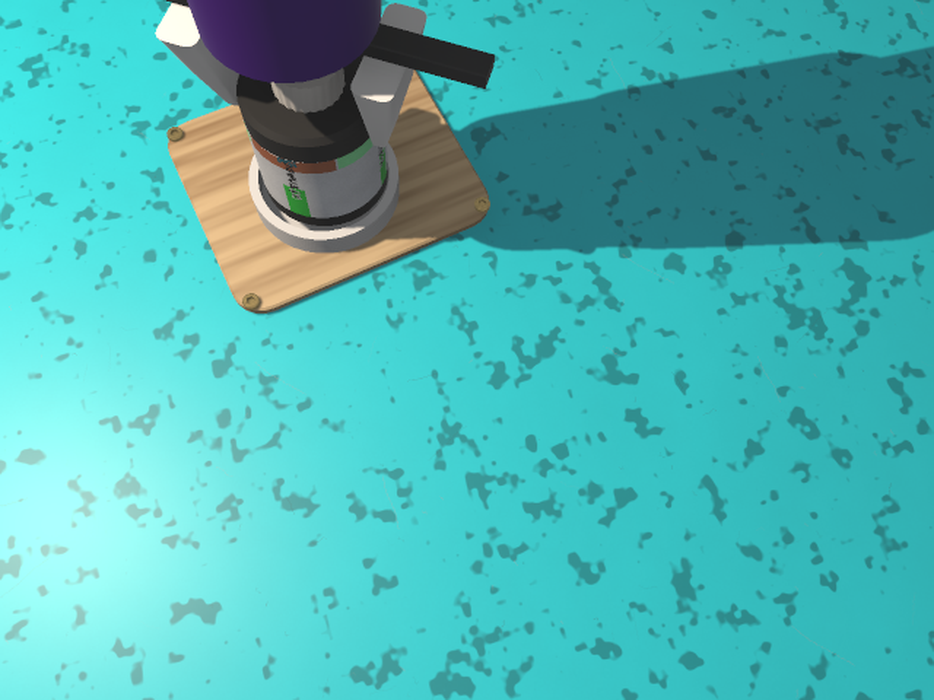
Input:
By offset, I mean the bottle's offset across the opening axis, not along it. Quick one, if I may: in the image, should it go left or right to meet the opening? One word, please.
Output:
left
